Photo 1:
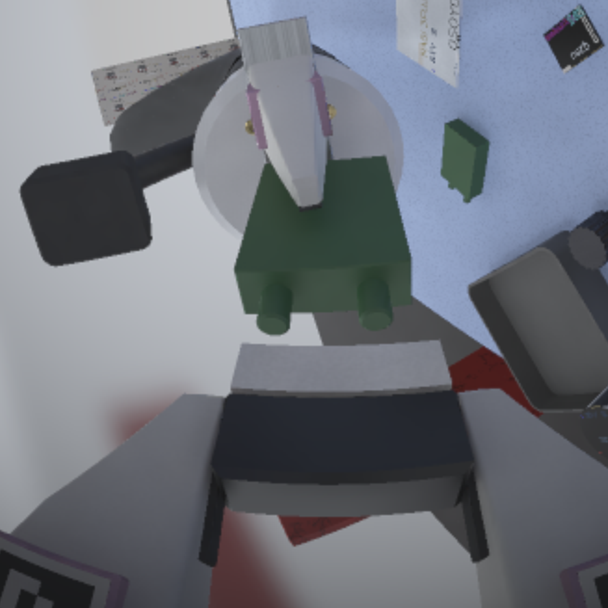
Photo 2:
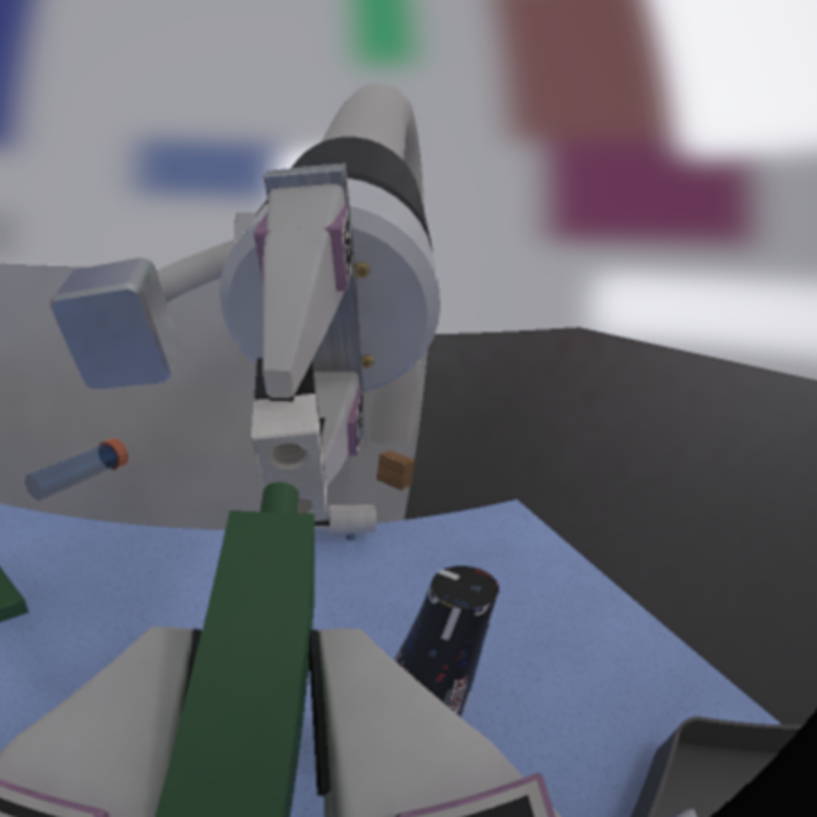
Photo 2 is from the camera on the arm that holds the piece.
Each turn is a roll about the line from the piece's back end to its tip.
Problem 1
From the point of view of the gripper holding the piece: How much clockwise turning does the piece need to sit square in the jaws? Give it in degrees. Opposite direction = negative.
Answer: 6
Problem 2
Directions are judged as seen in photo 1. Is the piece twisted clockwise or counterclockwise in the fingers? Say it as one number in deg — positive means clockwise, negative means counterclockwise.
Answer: 6
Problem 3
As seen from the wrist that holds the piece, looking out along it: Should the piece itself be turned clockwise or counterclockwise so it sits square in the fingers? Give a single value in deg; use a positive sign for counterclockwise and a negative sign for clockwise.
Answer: -6
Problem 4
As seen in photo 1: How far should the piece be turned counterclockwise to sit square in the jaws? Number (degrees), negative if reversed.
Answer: 6
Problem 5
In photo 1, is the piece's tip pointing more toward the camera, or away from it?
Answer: toward
